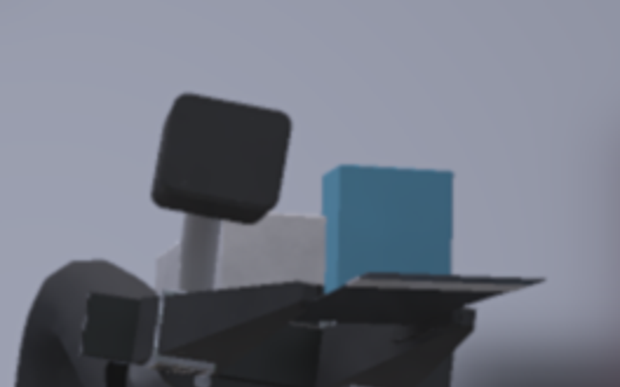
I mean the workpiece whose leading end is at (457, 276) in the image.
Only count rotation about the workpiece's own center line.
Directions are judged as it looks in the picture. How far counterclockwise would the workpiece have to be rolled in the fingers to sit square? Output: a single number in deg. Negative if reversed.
-7

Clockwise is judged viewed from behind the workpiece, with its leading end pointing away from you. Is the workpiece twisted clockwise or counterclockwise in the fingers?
clockwise

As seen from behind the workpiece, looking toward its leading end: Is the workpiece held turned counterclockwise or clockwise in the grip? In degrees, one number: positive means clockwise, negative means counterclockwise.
7
